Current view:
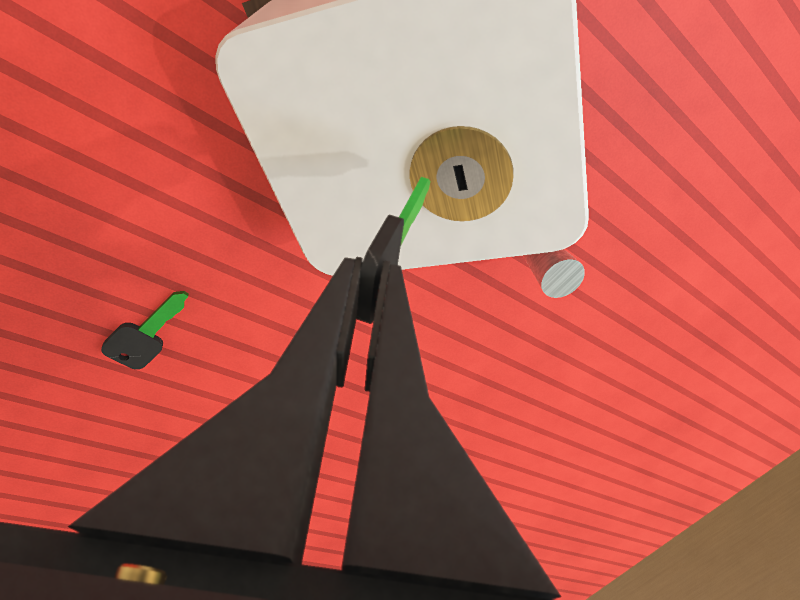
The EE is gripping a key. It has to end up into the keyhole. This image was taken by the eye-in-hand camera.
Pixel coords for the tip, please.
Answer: (426, 184)
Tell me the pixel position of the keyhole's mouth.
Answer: (460, 178)
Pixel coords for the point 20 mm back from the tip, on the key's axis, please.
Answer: (402, 229)
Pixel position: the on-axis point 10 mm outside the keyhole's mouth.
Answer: (457, 197)
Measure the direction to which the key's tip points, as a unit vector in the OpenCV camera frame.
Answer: [0.31, -0.66, 0.68]
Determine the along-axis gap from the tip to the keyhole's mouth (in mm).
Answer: 12.8 mm
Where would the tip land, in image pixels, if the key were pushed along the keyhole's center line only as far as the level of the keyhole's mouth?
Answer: (431, 159)
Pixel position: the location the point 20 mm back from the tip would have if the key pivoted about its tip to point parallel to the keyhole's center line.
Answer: (414, 229)
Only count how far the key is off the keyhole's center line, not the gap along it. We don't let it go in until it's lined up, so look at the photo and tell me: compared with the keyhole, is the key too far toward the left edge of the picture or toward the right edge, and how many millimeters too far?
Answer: Toward the left edge, 8.6 mm
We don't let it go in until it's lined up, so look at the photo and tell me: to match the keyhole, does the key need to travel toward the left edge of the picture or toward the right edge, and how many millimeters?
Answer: Toward the right edge, 8.6 mm
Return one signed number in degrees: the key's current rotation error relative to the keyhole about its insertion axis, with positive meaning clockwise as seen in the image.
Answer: 23.1
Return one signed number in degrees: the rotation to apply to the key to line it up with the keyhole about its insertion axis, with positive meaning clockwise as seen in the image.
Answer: -23.1
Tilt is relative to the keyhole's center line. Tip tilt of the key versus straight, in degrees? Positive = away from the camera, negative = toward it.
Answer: -2.2°
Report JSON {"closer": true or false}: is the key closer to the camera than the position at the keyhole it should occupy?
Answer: {"closer": true}
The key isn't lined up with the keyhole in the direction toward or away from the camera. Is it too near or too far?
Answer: Too near
